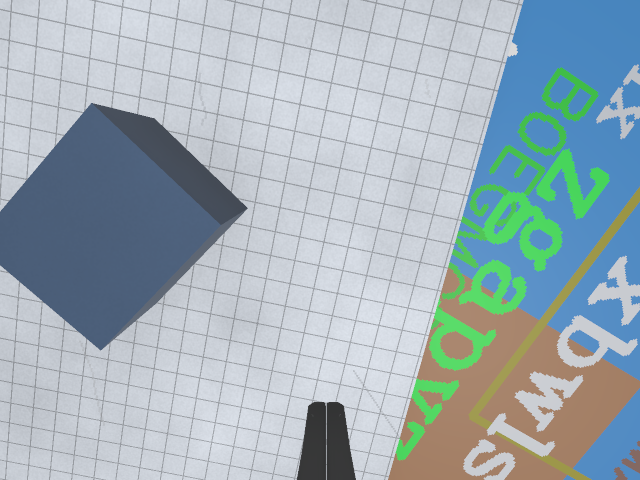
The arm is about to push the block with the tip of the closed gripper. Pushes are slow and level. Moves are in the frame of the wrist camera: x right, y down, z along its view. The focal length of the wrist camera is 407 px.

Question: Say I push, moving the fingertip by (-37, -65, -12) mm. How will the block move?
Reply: It slides, and turns counterclockwise by about 30° (seen from above).

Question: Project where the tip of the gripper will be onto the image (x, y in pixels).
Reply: (186, 184)

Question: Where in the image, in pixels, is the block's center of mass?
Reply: (130, 223)

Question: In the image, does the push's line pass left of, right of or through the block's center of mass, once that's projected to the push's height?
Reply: Right of it

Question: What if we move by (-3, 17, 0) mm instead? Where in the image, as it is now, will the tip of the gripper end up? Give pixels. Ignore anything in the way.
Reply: (317, 466)

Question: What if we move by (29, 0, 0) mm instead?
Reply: (425, 409)
